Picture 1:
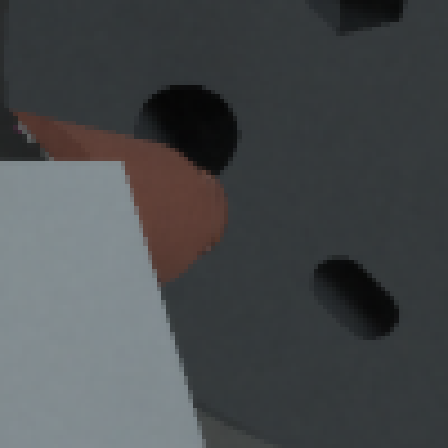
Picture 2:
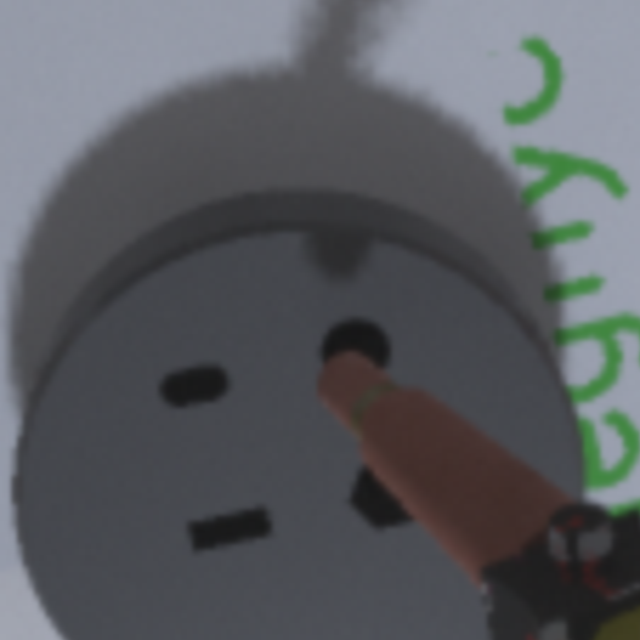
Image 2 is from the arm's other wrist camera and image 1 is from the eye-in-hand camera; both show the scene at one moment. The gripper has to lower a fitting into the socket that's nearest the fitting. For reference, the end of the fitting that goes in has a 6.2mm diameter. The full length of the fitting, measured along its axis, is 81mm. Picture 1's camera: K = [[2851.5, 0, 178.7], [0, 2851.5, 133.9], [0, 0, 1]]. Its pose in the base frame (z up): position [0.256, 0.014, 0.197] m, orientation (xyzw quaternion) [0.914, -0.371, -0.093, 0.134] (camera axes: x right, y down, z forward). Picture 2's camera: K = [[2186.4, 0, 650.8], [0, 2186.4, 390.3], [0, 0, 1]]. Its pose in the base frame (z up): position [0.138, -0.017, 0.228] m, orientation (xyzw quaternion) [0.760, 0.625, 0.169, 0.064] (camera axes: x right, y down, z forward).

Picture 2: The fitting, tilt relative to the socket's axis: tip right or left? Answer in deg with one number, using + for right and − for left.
-19
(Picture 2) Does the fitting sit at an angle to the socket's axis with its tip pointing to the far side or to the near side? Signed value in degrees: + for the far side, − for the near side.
-7
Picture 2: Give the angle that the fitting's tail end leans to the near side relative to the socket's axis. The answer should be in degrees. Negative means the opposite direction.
-7
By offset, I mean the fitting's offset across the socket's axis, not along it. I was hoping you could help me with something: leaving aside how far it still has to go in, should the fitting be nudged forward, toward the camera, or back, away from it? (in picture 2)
back
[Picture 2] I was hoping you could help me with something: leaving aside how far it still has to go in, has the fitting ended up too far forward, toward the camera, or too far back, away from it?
forward
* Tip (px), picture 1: [182, 211]
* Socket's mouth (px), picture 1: [186, 133]
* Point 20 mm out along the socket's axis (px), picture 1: [164, 237]
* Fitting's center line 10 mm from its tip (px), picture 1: [150, 213]
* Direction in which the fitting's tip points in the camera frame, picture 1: [0.19, 0.01, 0.98]
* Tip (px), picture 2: [345, 381]
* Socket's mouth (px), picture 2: [355, 351]
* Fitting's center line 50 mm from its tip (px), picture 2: [592, 602]
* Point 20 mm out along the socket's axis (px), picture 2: [366, 414]
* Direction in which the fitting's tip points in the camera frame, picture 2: [-0.50, -0.35, 0.80]
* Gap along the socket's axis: 0.011 m
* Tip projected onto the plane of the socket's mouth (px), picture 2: [340, 348]
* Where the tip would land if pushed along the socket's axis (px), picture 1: [193, 155]
